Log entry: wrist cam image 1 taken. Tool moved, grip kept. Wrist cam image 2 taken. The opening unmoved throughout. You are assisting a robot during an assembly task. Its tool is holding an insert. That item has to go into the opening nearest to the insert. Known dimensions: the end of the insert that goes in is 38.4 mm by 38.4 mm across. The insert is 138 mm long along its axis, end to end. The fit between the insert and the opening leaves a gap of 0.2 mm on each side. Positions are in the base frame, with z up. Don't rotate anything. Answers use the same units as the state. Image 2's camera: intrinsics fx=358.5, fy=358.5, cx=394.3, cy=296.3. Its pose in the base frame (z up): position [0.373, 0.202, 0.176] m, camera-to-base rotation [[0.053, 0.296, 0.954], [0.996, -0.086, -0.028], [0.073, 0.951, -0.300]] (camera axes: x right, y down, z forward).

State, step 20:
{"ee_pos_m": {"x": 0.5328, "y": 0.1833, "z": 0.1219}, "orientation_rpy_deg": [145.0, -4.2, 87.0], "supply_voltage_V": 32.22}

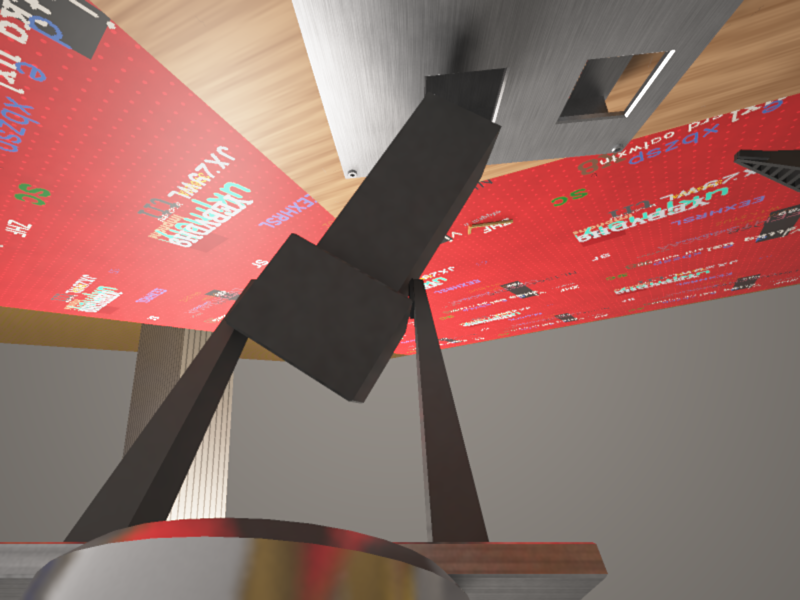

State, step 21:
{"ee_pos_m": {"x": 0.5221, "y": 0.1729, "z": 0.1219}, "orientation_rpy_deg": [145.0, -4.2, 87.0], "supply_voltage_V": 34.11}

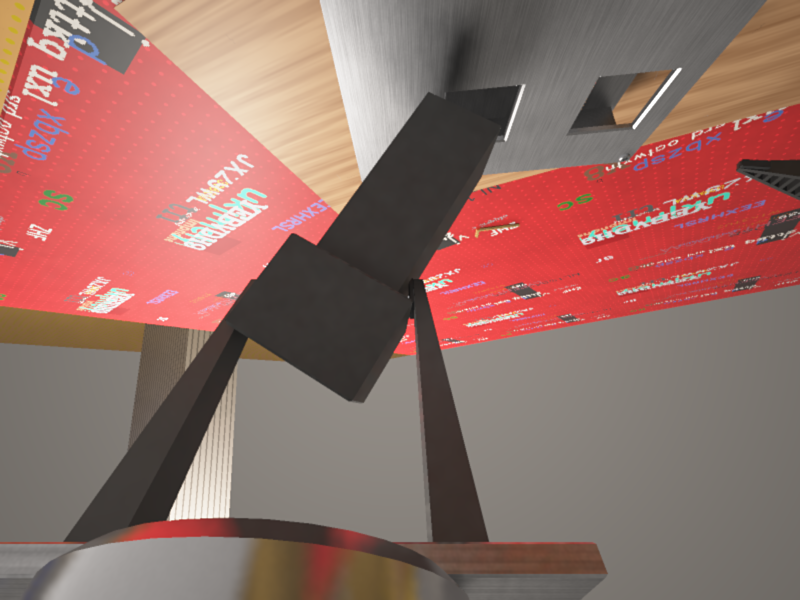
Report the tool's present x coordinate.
0.5221
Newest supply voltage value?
34.11 V
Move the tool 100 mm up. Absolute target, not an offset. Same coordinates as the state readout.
{"x": 0.5221, "y": 0.1729, "z": 0.2219}
